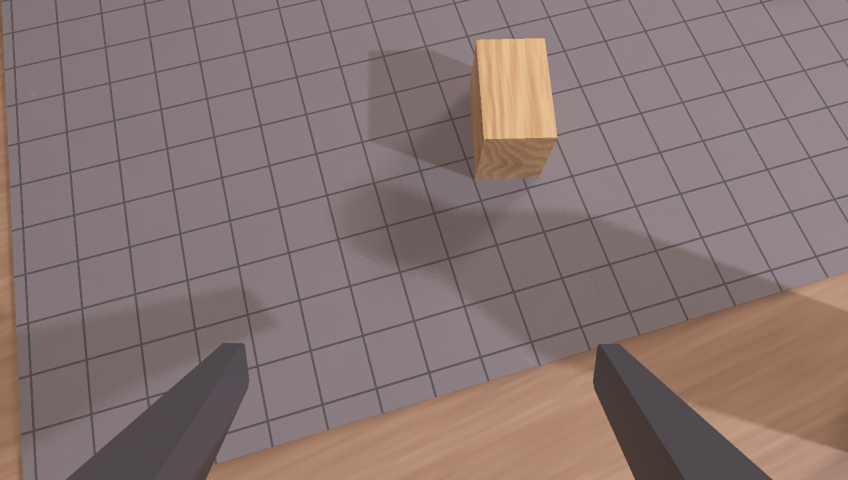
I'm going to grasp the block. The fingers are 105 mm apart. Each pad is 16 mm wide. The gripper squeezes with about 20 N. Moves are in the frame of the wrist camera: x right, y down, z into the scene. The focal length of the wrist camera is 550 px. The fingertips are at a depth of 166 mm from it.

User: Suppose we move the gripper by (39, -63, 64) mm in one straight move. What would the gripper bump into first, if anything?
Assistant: Nothing

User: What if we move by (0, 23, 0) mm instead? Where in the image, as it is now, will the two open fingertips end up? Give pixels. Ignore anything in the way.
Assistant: (247, 440) and (595, 441)

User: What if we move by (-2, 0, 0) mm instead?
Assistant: (239, 360) and (587, 361)

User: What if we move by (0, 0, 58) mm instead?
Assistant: (293, 330) and (550, 331)

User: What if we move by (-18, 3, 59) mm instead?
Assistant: (250, 338) and (507, 339)

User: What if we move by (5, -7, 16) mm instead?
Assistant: (277, 329) and (595, 330)

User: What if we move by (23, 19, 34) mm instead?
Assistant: (341, 393) and (629, 394)
